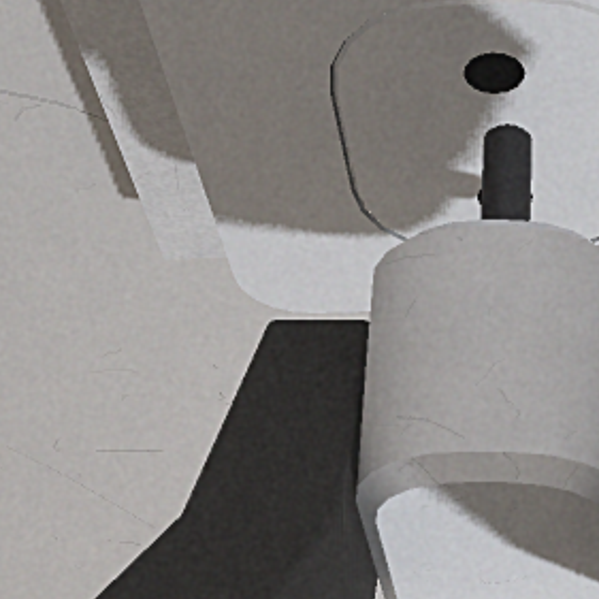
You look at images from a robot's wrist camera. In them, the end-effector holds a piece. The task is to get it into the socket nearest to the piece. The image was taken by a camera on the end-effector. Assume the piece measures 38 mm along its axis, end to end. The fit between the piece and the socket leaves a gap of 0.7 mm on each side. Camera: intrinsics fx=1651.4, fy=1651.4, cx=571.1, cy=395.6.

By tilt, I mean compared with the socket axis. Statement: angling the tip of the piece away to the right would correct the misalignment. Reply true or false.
false
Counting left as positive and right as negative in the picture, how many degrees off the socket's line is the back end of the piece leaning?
2°
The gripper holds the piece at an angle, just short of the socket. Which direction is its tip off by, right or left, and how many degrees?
Right, 2 degrees
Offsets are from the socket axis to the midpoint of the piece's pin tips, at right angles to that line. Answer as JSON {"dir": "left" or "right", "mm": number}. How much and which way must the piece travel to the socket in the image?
{"dir": "left", "mm": 1}
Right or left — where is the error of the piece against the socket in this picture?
Right
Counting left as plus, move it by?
1 mm
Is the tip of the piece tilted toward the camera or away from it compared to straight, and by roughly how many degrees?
Toward the camera, 3°
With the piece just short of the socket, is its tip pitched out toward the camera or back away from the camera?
Out toward the camera
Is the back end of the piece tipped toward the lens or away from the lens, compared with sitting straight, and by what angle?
Away from the lens, 3°
